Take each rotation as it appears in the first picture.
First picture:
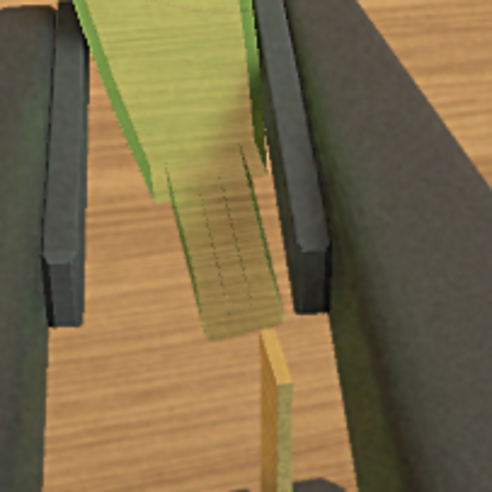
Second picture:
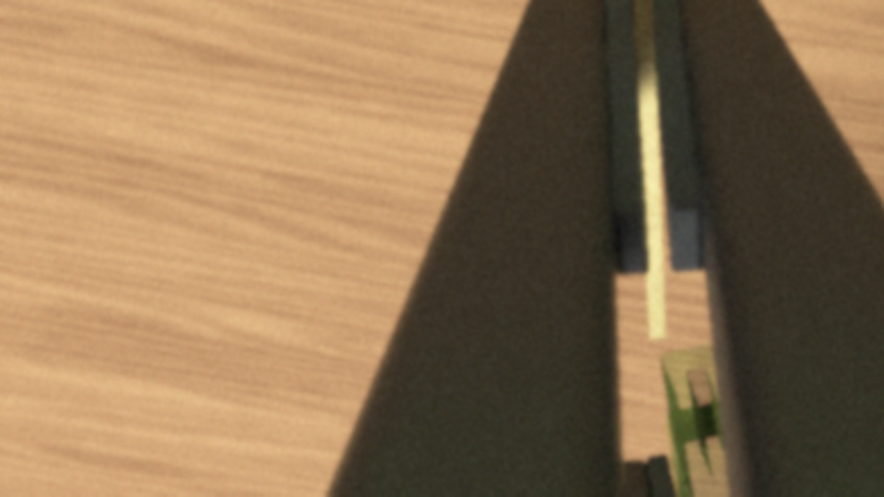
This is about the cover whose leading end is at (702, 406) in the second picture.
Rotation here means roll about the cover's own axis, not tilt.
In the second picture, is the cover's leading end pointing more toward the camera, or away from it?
Toward
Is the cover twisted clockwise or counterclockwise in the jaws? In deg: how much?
Counterclockwise, 2°
